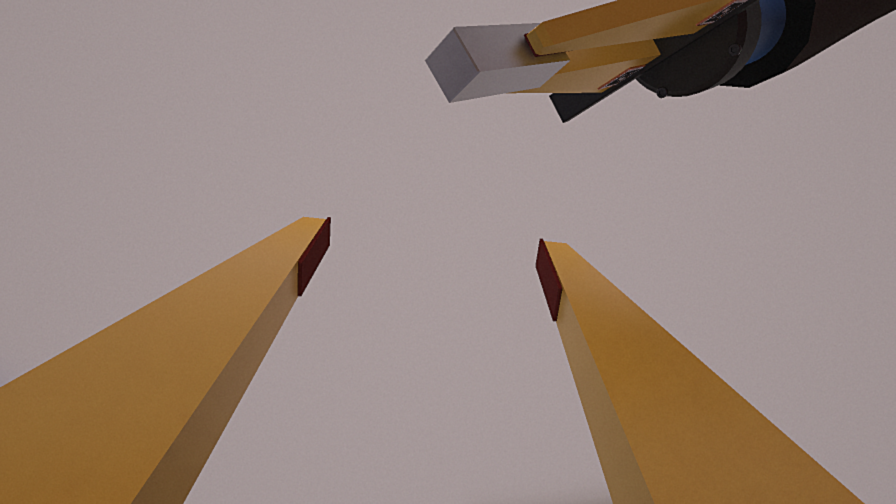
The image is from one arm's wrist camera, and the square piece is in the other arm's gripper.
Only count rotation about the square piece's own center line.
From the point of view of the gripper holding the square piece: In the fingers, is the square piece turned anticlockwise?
No
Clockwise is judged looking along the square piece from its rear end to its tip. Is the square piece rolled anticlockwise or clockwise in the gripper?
Clockwise
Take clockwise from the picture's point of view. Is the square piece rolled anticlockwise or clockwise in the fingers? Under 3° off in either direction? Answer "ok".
Anticlockwise
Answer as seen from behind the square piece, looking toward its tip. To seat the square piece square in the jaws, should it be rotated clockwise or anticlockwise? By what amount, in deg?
Anticlockwise, 5°
